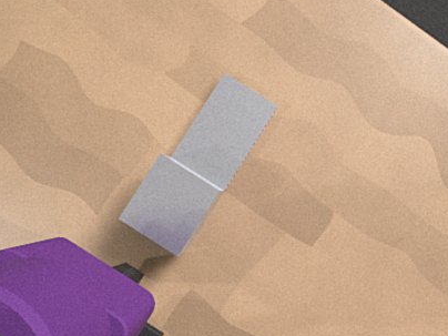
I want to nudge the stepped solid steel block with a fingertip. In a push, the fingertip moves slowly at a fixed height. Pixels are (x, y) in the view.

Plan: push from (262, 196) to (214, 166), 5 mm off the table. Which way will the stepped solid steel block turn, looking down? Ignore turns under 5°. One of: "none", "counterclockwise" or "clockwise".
counterclockwise
